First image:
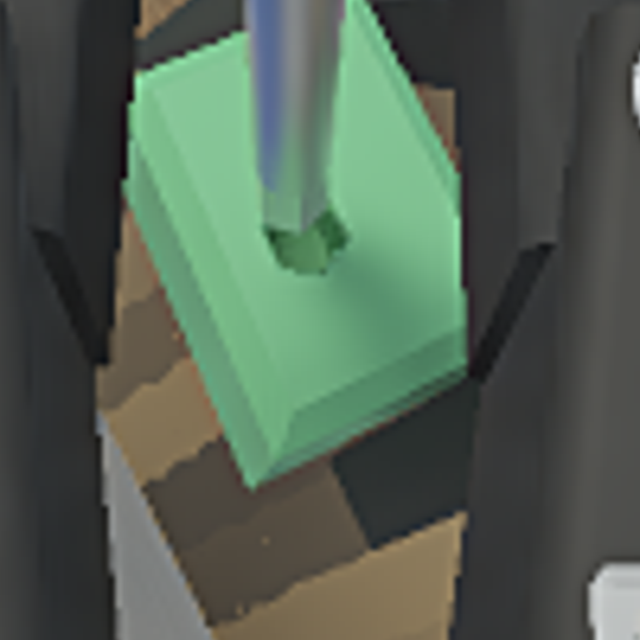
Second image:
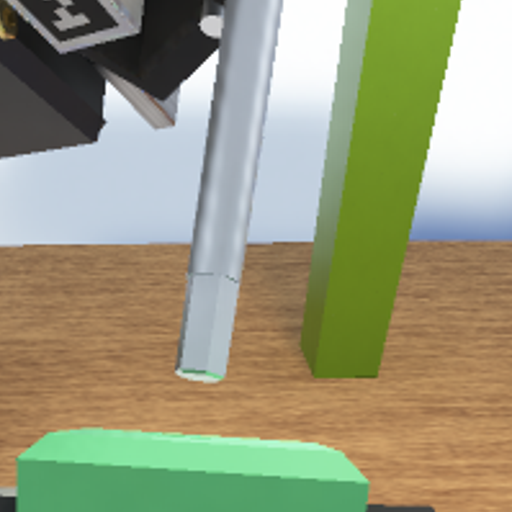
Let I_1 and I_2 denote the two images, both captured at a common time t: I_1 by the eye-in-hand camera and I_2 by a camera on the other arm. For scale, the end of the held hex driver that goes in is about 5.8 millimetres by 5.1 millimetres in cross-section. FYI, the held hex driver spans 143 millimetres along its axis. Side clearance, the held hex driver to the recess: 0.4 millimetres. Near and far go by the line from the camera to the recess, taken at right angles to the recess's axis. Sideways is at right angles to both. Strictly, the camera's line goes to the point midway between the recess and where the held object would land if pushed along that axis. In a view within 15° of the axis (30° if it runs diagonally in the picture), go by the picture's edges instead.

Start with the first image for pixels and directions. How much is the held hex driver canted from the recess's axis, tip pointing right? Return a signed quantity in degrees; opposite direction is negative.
7.3
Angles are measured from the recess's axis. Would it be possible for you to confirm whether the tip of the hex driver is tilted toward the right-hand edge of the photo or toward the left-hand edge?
It is tilted toward the right-hand edge.
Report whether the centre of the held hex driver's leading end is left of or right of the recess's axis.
left
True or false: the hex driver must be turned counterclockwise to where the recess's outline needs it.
True
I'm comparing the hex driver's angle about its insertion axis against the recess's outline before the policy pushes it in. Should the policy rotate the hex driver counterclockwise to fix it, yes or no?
Yes.
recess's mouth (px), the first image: (304, 233)
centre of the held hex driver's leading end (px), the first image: (291, 199)
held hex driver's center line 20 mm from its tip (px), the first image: (293, 107)
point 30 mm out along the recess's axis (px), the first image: (372, 111)
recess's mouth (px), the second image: (179, 436)
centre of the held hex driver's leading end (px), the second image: (199, 377)
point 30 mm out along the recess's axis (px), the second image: (199, 124)
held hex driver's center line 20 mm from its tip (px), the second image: (228, 182)
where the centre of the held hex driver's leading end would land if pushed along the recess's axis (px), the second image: (194, 436)
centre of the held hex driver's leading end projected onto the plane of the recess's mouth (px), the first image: (280, 221)
